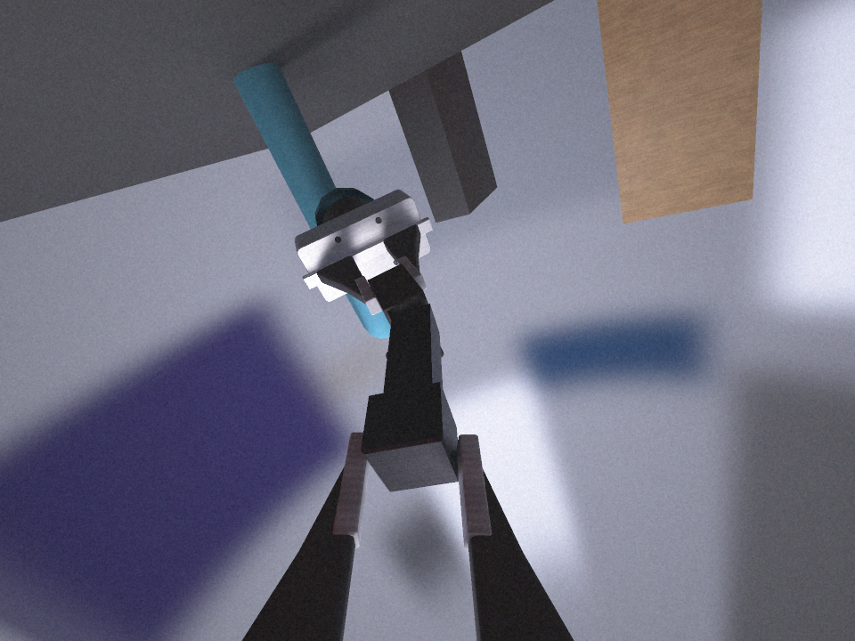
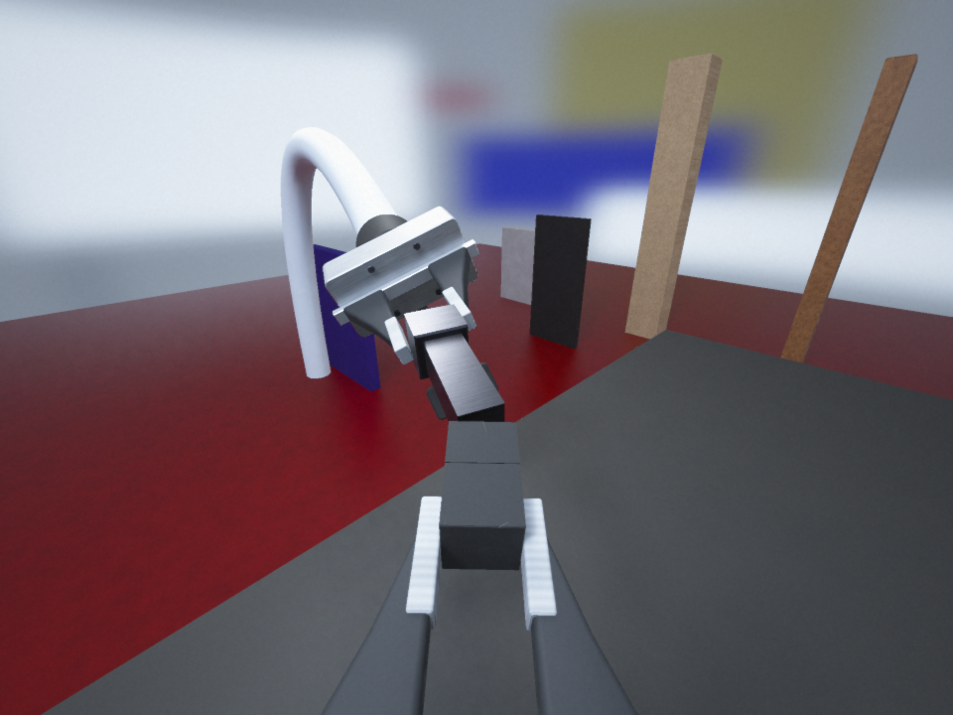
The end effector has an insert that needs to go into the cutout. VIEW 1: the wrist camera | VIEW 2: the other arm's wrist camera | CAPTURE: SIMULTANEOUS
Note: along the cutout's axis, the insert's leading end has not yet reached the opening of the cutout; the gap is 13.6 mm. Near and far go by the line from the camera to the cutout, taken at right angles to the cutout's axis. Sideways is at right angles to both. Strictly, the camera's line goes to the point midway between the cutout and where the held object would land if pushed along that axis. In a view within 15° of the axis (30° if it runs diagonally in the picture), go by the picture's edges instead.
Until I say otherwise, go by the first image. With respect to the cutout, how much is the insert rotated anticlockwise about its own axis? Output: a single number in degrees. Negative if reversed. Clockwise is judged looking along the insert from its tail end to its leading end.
-3

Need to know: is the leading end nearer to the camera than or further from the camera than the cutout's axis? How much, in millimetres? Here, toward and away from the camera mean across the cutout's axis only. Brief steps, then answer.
Leading end at x=416, y=322, cutout at x=410, y=317
Gap along the axis ≈ 13.6 mm
Pushed straight in, it lands at x=408, y=310
Its miss has a component of 6.7 px nearer to the camera
Scale that way ≈ 1.47 px/mm
Offset = 6.7 / 1.47 = 4.6 mm
Final answer: Nearer, 4.6 mm

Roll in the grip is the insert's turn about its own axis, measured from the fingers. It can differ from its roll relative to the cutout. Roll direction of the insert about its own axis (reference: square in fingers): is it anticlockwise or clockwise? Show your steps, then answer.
Across its leading end, its midline runs from x=398, y=326 to x=434, y=318
Square in the fingers, that would run from x=397, y=322 to x=435, y=323
So it's rolled about 18° anticlockwise
Final answer: Anticlockwise

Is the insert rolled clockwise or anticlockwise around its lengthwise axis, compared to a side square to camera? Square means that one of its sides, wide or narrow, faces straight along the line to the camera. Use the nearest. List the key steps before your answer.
Across its leading end, its midline runs from x=398, y=326 to x=434, y=318
Square to the camera, that would run from x=397, y=322 to x=435, y=323
So it's rolled about 17° anticlockwise
Final answer: Anticlockwise
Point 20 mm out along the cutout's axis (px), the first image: x=422, y=335
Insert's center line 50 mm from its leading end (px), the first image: x=414, y=396
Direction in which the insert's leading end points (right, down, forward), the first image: [-0.02, -0.62, 0.79]
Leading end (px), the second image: x=482, y=427
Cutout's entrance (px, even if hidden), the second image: x=481, y=444
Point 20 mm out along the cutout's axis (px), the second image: x=482, y=408
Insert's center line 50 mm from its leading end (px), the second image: x=447, y=360
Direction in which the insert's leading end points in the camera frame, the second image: [0.34, 0.55, -0.76]
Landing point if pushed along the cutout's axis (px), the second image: x=482, y=453
